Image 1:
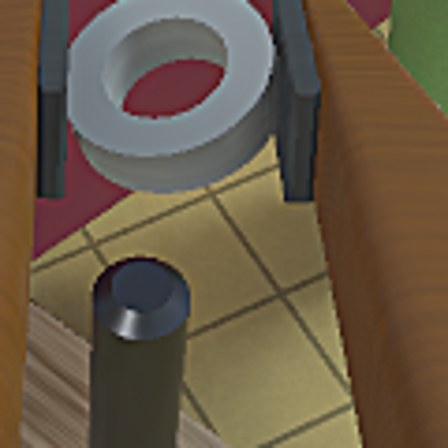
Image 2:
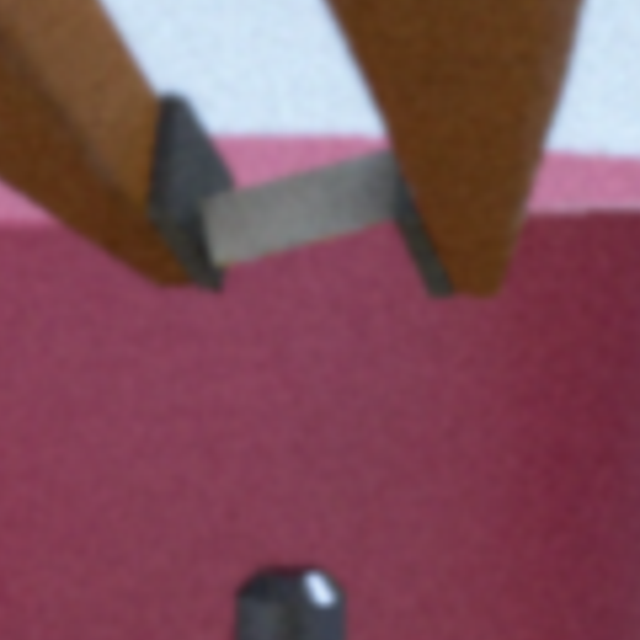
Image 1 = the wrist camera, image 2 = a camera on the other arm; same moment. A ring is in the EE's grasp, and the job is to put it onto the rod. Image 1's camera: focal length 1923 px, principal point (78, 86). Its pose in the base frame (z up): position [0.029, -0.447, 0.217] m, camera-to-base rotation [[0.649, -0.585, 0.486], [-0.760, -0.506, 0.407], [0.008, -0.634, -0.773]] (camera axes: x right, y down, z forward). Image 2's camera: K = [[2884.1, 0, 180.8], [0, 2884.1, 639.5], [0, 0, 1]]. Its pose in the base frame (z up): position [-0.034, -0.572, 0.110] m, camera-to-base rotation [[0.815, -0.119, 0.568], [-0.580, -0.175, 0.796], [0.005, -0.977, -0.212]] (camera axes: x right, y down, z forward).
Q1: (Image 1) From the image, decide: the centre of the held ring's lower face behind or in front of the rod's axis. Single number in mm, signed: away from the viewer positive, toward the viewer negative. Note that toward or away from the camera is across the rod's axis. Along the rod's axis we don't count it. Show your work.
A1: Image 1: leading end at (180, 107), rod at (142, 286)
Image 2: leading end at (321, 237), rod at (290, 570)
Let g be the gap along the axis, d the offset away from image 1's camera, and s the offset to the right in image 1
s ≈ 2.3 mm
In image 1 it looks 14.9 mm out along the axis: 0.55 g + 0.83 d - 0.01 s = 14.9
In image 2 it looks 26.7 mm out along the axis: 0.98 g + 0.18 d - 0.05 s = 26.7
Solving: g = 27.4 mm, d = -0.2 mm
Answer: -0.2
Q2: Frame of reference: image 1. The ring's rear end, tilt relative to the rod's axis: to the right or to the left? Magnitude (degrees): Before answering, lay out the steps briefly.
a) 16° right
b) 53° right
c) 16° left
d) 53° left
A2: Leading end at (180, 107)
10 mm back along its center line: (151, 31)
If it were straight, that would be at (186, 28)
The difference has a component of 34.9 px to the left
At about 12.73 px/mm, that's 34.9 / 12.73 = 2.7 mm
Its rear end leans asin(2.7 / 10) = 16° that way, so its leading end points to the right
Answer: c
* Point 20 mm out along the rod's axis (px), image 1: (149, 157)
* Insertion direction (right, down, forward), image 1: [-0.01, 0.63, 0.77]
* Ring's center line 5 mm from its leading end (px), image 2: (305, 176)
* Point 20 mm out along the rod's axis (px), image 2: (293, 327)
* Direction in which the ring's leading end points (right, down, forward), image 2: [0.26, 0.95, 0.14]
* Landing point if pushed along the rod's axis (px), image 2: (316, 573)
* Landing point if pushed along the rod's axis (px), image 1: (166, 290)
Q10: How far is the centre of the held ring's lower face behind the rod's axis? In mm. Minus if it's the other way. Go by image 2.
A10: -0.8
